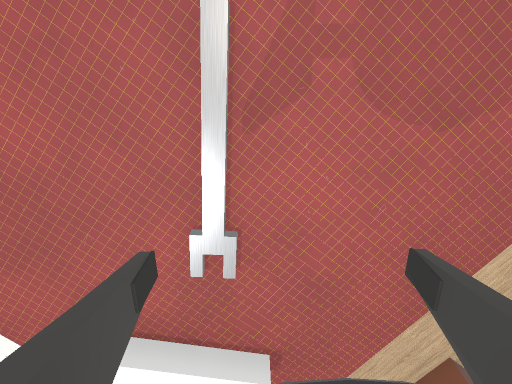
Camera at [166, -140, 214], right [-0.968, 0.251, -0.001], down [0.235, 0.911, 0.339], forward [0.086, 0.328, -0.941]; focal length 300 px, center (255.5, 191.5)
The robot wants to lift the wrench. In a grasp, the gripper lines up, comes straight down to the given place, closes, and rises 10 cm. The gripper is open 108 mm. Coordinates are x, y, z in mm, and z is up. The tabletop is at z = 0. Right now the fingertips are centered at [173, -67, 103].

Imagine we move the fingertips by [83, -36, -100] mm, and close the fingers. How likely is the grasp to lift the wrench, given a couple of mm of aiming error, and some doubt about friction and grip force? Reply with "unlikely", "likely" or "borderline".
unlikely

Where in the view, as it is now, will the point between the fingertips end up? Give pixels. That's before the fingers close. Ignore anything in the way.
[148, 169]

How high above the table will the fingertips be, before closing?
3 mm
